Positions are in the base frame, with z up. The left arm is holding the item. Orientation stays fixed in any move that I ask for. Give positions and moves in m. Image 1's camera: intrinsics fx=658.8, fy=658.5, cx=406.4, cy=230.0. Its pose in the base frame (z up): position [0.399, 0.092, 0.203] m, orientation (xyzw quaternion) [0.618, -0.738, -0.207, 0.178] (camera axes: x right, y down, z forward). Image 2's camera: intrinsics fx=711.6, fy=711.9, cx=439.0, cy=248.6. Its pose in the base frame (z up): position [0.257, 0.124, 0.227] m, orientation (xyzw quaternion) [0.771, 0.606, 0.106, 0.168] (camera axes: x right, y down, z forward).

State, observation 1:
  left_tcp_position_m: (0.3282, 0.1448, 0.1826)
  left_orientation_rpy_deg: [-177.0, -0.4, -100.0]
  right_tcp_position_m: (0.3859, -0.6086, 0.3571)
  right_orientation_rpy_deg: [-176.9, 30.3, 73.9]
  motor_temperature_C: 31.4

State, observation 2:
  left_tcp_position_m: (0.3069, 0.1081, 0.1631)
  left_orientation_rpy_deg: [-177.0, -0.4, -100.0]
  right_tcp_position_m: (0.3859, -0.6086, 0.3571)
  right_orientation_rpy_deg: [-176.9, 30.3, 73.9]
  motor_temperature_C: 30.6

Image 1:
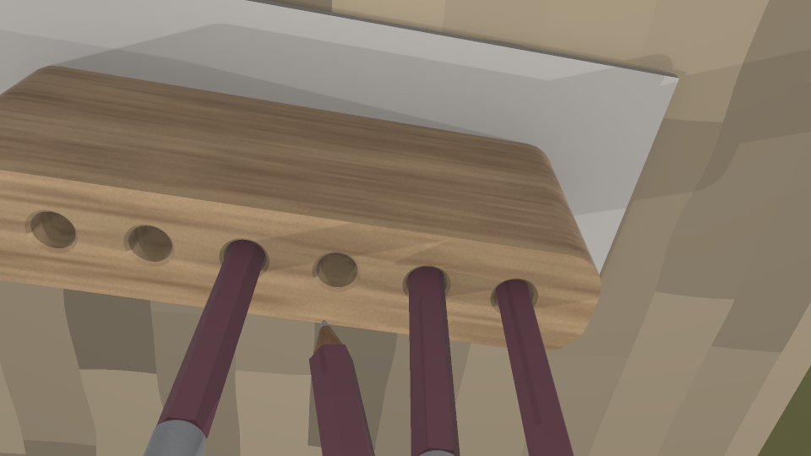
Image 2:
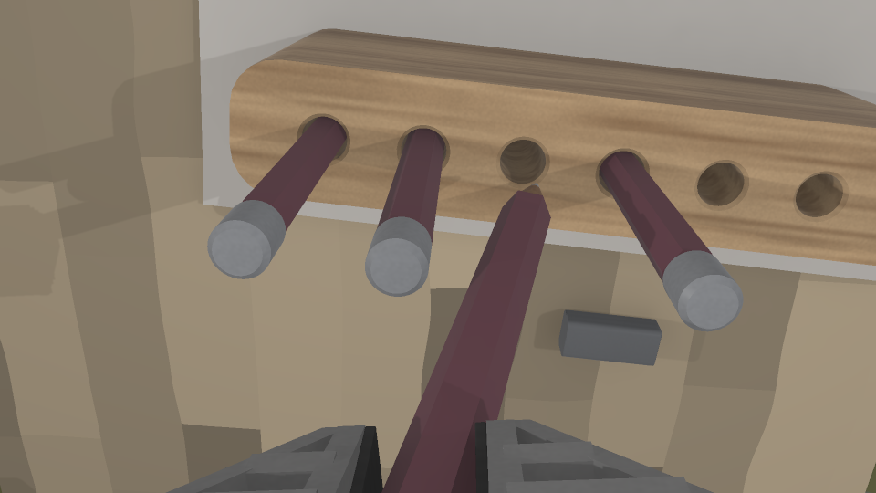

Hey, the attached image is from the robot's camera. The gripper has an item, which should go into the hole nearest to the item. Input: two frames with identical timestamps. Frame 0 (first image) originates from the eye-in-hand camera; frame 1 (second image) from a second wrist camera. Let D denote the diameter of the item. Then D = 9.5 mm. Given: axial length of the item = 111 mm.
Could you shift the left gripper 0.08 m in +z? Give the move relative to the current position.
(0.0000, 0.0000, 0.0800)
